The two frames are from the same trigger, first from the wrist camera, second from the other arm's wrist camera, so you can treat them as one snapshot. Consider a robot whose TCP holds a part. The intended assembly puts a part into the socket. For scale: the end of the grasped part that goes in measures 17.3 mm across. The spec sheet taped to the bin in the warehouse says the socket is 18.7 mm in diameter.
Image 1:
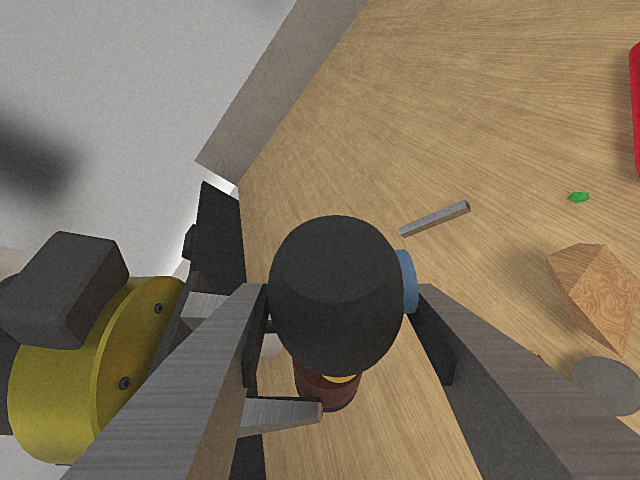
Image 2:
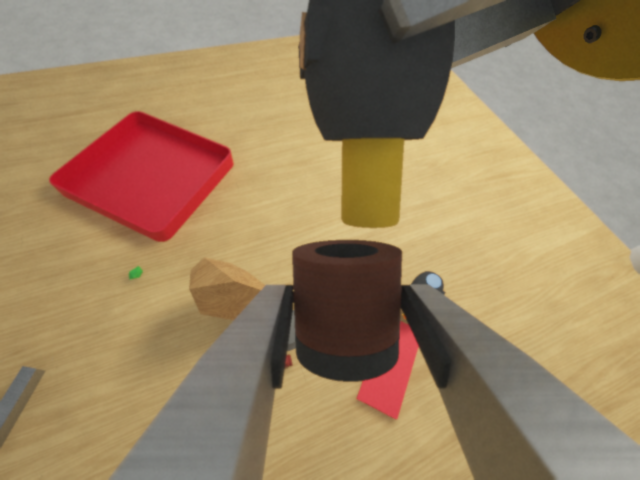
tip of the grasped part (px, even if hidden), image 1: [338, 360]
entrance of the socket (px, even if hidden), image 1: [329, 350]
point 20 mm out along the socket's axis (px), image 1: [331, 327]
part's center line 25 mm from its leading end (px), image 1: [337, 330]
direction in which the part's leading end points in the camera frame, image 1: [0.06, 0.68, 0.73]
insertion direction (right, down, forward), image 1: [-0.02, 0.69, 0.73]
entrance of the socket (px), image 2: [346, 249]
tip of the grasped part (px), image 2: [369, 221]
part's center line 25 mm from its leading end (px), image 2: [372, 134]
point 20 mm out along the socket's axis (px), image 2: [346, 180]
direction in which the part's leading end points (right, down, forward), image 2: [0.01, 0.96, 0.27]
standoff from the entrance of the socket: 0.76 cm
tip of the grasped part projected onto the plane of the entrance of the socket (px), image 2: [369, 246]
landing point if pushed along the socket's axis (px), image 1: [337, 368]
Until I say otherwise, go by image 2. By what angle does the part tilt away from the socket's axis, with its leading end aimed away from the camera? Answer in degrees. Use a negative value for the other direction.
4.2
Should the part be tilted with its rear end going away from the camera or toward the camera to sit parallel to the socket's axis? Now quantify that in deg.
4.2° away
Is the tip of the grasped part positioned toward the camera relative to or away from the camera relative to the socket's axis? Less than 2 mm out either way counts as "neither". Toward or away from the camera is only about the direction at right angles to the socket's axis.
away
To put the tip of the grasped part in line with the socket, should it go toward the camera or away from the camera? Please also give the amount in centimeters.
0.46 cm toward
